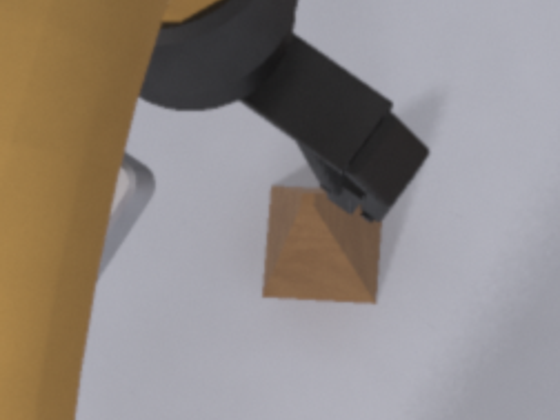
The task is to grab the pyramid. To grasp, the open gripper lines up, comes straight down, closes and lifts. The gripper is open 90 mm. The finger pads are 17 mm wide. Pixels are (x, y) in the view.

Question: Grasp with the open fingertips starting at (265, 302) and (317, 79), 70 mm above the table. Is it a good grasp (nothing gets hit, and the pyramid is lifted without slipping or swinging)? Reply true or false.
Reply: true
